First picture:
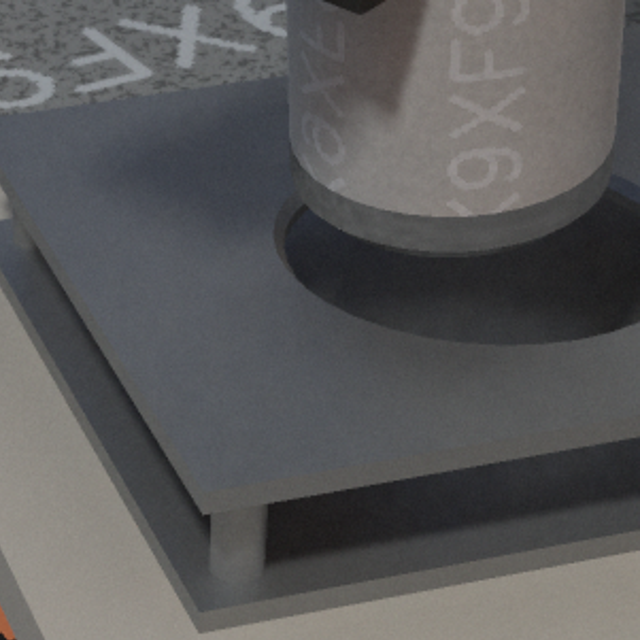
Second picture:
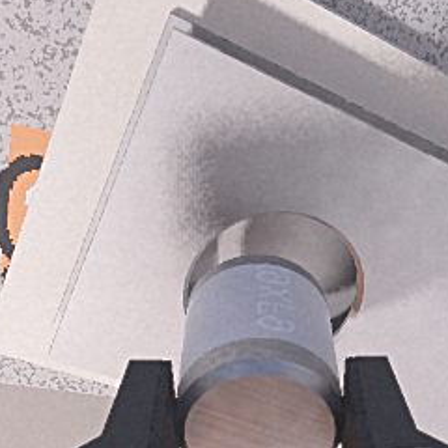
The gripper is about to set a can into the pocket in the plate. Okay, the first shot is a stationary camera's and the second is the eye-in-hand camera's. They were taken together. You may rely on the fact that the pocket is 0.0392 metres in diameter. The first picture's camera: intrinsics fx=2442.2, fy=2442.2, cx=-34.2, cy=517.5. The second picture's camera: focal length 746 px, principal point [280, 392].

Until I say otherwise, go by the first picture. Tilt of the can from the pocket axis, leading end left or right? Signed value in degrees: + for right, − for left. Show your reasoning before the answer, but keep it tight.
Leading end at [449, 180]
10 mm back along its center line: [451, 90]
If it were straight, that would be at [458, 85]
The difference has a component of 6.0 px left
At about 10.76 px/mm, that's 6.0 / 10.76 = 0.6 mm
Its tail end leans asin(0.6 / 10) = 3° that way, so its leading end points right
Answer: 3

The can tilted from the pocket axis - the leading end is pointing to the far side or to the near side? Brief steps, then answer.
If it were straight, the can would be seen about 63° from end-on
It's seen about 57° from end-on
Its tail end leans 63 - 57 = 6° to the near side, so its leading end points to the far side
Answer: Far side

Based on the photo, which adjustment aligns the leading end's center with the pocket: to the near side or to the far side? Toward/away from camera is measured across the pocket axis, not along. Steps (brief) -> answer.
The first picture: leading end at [449, 180], pocket at [482, 238]
The second picture: leading end at [257, 312], pocket at [274, 296]
Let g be the gap along the axis, d the offset away from the first picture's camera, and s the offset to the right in the first picture
s ≈ -3.7 mm
In the first picture it looks 5.3 mm out along the axis: 0.88 g + 0.47 d = 5.3
In the second picture it looks -4.5 mm across the axis (right is positive): 0.92 d + 0.38 s = -4.5
Solving: g = 7.8 mm, d = -3.4 mm
Answer: Far side

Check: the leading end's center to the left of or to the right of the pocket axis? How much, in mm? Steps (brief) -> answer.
Leading end at [449, 180], pocket at [482, 238]
Gap along the axis ≈ 7.8 mm
Pushed straight in, it lands at [442, 251]
Its miss has a component of 38.4 px left
Scale that way ≈ 10.26 px/mm
Offset = 38.4 / 10.26 = 3.7 mm
Answer: 3.7 mm left
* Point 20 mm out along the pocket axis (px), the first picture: [501, 52]
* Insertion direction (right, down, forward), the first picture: [0.03, 0.82, 0.57]
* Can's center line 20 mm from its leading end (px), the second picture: [258, 368]
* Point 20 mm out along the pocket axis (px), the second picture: [289, 346]
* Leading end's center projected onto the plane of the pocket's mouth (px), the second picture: [253, 294]
